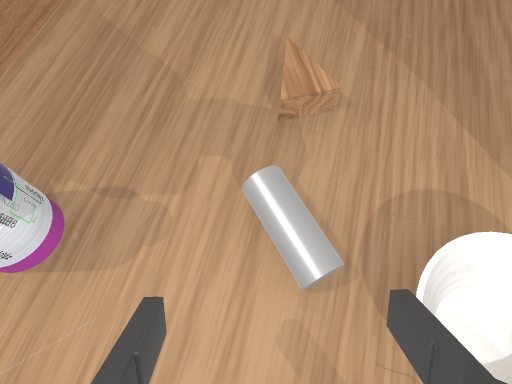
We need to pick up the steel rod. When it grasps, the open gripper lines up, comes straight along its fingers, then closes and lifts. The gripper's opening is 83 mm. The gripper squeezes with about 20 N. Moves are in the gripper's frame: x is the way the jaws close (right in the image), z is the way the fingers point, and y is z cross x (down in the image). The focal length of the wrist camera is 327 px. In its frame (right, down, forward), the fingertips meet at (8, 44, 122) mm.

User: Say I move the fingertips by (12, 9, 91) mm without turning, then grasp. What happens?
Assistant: It's held firmly, and lifts cleanly.

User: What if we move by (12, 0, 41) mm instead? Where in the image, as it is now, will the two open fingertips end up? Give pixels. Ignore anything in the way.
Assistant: (208, 262) and (376, 257)

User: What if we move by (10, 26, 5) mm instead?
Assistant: (198, 362) and (400, 355)
